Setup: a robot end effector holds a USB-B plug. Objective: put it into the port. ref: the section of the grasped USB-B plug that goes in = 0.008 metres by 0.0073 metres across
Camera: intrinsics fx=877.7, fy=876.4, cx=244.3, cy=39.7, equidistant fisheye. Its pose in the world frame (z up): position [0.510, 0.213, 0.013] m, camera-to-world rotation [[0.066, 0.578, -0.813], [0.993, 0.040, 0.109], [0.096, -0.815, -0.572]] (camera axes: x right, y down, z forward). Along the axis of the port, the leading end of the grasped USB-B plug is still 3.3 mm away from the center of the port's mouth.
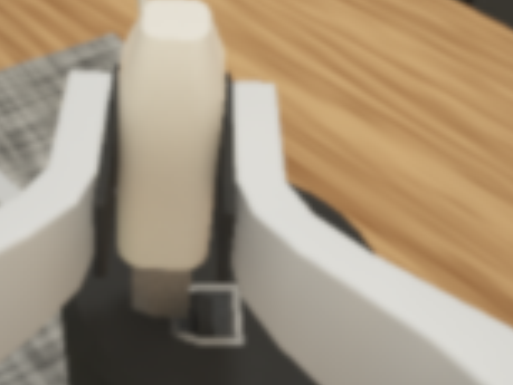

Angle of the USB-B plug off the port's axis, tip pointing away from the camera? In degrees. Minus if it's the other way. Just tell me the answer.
0.5
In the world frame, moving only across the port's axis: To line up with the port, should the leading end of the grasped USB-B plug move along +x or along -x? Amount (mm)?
+x, 0.7 mm
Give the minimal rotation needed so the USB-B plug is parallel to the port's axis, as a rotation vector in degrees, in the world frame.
[0, 0, 0]
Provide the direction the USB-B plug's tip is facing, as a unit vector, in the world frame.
[-0.02, 0.00, -1.00]
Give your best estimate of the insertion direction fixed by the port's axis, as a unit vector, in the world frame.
[-0.01, 0.00, -1.00]
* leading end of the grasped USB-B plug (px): (160, 293)
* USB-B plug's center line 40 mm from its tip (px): (173, 52)
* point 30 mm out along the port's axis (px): (223, 152)
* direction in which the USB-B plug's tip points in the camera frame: [-0.10, 0.81, 0.58]
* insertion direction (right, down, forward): [-0.10, 0.81, 0.58]
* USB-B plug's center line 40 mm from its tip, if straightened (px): (173, 50)
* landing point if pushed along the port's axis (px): (159, 308)
